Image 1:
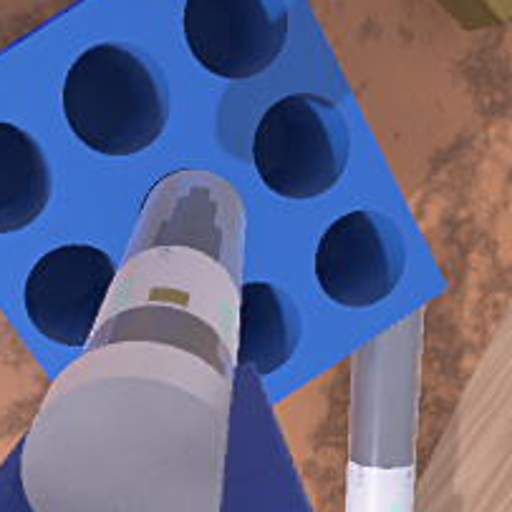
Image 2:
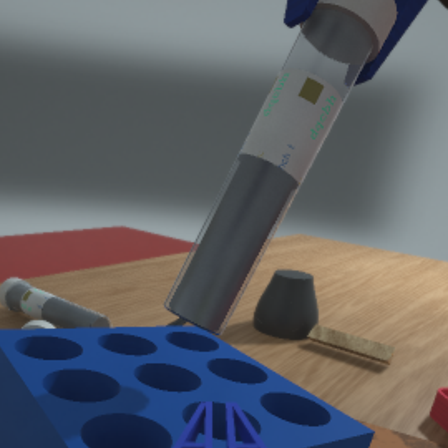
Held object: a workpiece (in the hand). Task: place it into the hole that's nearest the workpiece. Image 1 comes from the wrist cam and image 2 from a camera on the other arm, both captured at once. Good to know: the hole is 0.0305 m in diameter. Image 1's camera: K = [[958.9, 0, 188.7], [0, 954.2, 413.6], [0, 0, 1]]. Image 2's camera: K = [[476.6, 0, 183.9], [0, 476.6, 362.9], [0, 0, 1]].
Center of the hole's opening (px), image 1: (189, 221)
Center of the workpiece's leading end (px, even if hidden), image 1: (194, 219)
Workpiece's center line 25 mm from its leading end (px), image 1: (187, 248)
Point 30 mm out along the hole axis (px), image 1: (216, 234)
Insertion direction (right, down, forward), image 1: [-0.24, -0.30, 0.92]
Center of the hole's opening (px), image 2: (167, 376)
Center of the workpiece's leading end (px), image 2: (191, 321)
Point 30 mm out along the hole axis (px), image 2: (179, 311)
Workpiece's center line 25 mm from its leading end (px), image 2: (219, 266)
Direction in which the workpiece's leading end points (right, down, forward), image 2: [-0.45, 0.88, 0.16]
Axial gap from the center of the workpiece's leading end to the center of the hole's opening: 2.78 cm
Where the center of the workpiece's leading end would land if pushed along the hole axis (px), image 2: (180, 381)
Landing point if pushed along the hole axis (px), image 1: (171, 208)

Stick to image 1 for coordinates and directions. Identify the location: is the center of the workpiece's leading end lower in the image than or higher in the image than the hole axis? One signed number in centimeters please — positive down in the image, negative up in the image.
-0.38

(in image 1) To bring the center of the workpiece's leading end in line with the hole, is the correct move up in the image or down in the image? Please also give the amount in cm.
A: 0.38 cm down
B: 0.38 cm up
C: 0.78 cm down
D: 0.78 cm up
A

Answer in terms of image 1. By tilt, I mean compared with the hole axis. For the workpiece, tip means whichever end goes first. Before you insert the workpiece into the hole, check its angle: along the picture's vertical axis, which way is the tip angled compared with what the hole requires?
Up

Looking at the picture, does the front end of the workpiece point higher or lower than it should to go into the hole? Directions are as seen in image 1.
higher

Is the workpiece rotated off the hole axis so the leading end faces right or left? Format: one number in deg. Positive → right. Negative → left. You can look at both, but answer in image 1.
18

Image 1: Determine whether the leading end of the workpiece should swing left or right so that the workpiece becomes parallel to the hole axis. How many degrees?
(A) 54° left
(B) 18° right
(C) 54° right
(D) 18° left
D

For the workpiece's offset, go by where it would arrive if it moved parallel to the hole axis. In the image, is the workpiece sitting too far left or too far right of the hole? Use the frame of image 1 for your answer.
Left

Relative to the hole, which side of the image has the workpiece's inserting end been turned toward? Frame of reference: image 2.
Left

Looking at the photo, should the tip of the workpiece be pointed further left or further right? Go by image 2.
It should be pointed further right.
